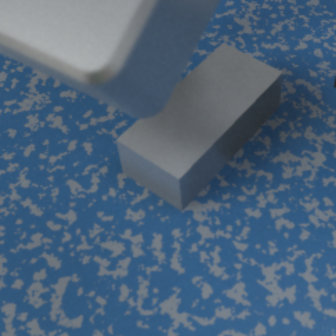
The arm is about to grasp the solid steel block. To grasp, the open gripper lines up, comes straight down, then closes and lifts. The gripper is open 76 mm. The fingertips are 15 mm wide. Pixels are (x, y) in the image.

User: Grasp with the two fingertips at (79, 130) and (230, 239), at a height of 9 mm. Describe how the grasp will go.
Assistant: It's held firmly, and lifts cleanly.
